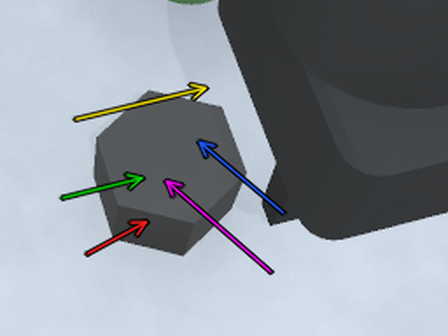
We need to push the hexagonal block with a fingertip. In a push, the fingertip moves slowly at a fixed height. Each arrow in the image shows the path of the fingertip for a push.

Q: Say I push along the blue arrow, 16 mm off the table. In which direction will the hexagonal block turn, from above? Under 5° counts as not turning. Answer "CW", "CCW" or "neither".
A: CCW
